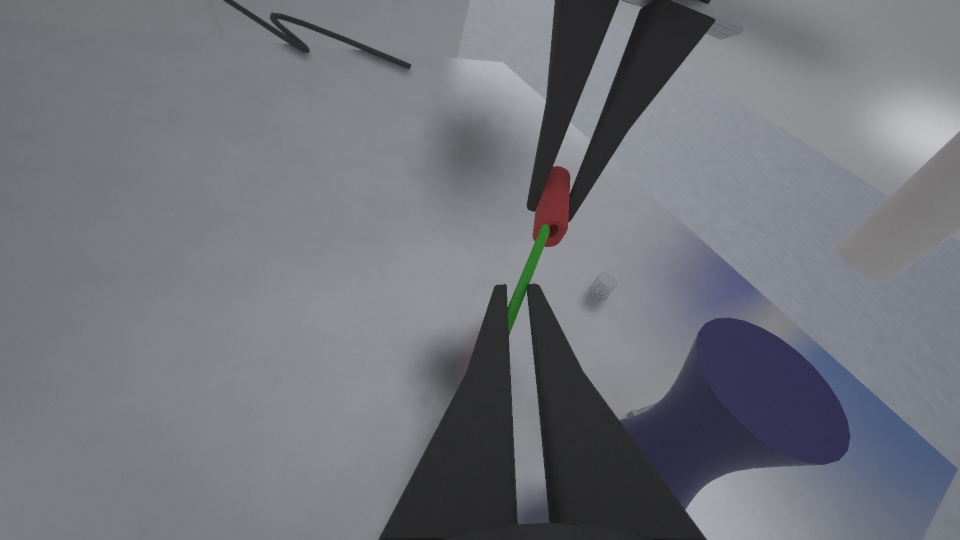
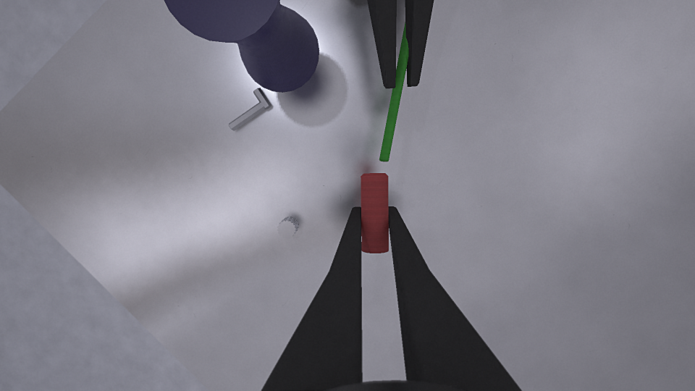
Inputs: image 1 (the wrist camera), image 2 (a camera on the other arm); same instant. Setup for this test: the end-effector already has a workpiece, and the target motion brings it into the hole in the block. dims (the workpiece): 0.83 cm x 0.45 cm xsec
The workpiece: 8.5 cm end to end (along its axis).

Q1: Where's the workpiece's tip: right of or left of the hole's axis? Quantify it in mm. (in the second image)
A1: right, 5.5 mm
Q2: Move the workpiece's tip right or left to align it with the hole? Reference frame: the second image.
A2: left
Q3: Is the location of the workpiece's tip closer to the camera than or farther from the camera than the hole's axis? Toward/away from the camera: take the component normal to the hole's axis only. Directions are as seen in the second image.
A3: closer
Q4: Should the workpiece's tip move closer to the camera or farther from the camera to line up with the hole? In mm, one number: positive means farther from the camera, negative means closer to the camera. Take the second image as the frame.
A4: +4.7
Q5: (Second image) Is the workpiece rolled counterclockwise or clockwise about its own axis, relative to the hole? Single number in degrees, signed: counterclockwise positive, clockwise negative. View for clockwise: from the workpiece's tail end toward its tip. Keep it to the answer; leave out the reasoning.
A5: +18
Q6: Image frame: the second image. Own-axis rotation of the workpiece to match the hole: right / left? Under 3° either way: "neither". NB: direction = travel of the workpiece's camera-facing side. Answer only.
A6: left
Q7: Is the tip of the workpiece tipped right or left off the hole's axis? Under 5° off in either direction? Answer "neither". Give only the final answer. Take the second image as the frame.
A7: left
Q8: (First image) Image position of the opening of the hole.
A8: [552, 231]
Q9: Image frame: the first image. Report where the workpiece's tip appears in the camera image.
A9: [545, 230]
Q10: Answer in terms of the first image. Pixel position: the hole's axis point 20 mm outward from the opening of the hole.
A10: [549, 260]
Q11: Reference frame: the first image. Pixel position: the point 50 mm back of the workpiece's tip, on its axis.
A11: [514, 306]
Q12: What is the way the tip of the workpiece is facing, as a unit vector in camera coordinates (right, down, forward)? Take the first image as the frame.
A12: [0.34, -0.69, 0.64]
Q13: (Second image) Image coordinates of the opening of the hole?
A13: [373, 173]
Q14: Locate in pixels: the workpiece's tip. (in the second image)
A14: [383, 161]
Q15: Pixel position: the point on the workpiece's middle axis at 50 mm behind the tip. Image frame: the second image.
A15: [401, 66]
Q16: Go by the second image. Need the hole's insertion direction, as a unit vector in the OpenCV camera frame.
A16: [0.01, 1.00, 0.06]
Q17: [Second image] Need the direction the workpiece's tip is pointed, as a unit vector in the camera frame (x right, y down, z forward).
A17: [-0.18, 0.98, 0.06]
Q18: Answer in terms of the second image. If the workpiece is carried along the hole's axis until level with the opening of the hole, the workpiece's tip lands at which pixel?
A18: [383, 173]
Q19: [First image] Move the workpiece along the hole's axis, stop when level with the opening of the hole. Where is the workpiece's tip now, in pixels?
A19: [546, 221]
